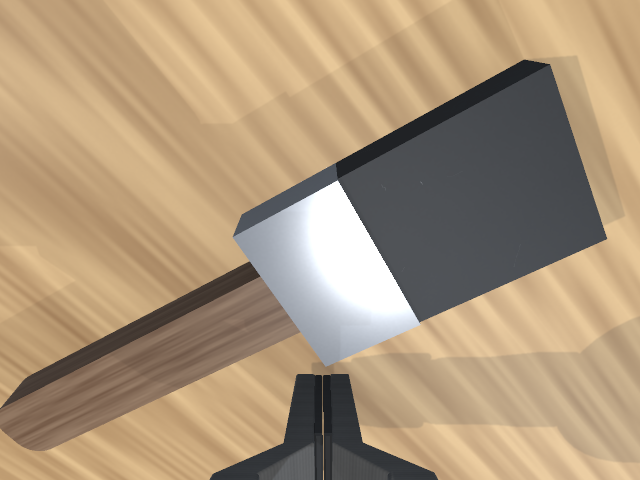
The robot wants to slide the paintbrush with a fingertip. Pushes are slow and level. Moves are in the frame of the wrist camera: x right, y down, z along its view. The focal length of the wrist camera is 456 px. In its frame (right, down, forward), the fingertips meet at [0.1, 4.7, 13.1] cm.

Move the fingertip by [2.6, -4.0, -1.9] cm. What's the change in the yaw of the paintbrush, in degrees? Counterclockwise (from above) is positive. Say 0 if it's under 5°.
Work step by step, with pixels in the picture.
The push goes from [322, 404] to [429, 268].
In the picture, it goes mostly up.
The center of mass is at [298, 284].
The push's line passes right of the center of mass.
Pushing up, right of the center of mass, turns it counterclockwise.
Answer: 19
